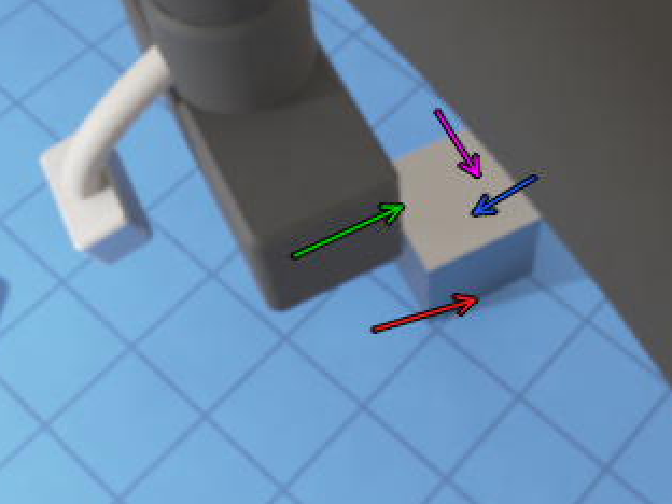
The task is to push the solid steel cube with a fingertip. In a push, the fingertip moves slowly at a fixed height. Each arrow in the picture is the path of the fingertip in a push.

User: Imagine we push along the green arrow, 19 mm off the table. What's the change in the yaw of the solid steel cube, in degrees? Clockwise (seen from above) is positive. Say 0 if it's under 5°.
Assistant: 11
